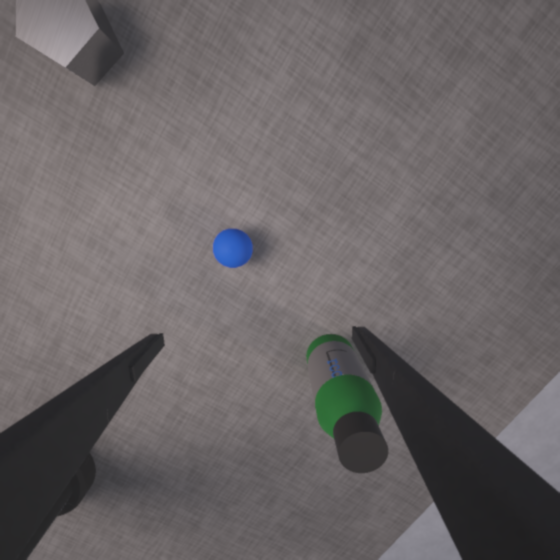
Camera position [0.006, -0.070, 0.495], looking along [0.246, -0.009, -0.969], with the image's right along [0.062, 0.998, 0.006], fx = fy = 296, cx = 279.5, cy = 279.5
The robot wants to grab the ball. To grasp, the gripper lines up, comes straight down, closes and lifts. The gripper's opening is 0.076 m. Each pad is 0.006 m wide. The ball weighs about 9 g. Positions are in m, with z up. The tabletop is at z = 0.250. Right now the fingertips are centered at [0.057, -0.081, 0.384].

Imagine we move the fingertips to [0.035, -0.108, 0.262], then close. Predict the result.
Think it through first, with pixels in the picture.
Open fingertips: [183, 248] and [280, 245]
Their height above the table: 0.012 m
Way in: clear.
The fingers overlap it by 0.019 m from their tips.
Width at the pads: 0.030 m
Once gripped, the pads press on it head-on.
Weight: about 9 g
Center of mass: [232, 248], 0.001 m horizontally from the middle of where it's gripped
The pads can hold that.
Answer: It's held firmly, and lifts cleanly.
